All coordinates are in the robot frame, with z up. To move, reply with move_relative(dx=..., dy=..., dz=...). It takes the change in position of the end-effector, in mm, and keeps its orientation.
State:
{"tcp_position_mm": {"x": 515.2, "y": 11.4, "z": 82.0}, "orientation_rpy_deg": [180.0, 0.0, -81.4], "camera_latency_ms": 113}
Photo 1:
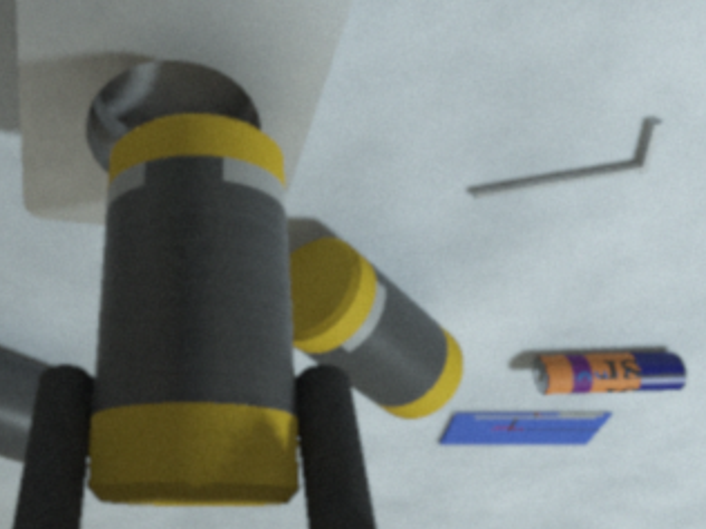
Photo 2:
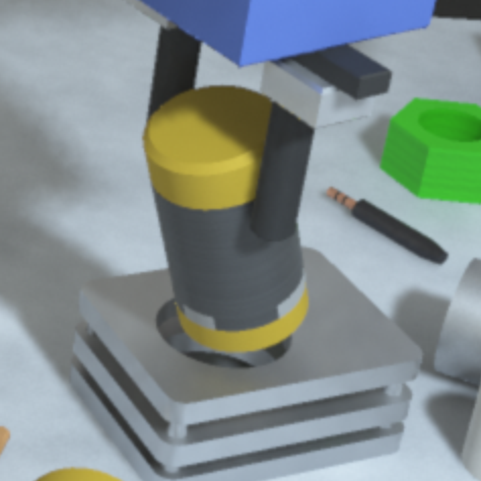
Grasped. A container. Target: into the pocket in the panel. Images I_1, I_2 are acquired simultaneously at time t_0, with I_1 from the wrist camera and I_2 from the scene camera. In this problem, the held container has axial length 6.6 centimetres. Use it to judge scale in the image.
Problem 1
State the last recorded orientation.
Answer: [180.0, 0.0, -81.4]

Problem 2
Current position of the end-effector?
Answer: {"x": 515.2, "y": 11.4, "z": 82.0}
